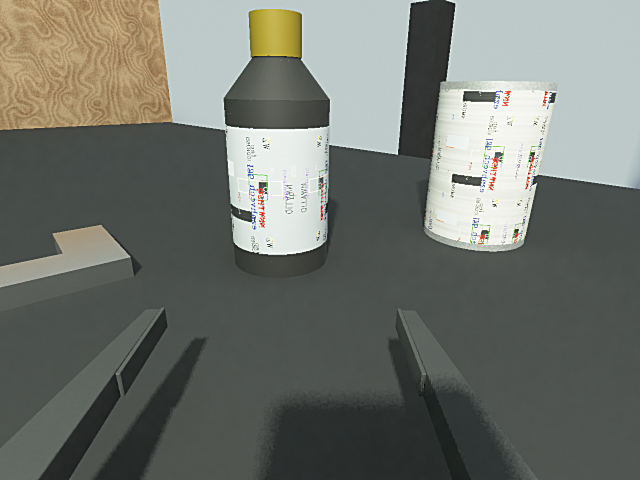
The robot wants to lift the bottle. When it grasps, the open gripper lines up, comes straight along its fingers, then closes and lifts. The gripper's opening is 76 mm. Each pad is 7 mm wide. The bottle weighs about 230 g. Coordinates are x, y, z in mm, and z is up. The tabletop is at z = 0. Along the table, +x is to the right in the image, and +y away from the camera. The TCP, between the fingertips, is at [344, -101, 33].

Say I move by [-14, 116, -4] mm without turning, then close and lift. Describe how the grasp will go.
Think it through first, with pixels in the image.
Open fingertips: [213, 218] and [337, 220]
Their height above the table: 29 mm
Way in: clear.
The fingers overlap it by 22 mm from their tips.
Width at the pads: 56 mm
Once gripped, the pads press on it about 20° from head-on.
Weight: about 230 g
Center of mass: [279, 169]
The pads can hold that.
Answer: It's held firmly, and lifts cleanly.
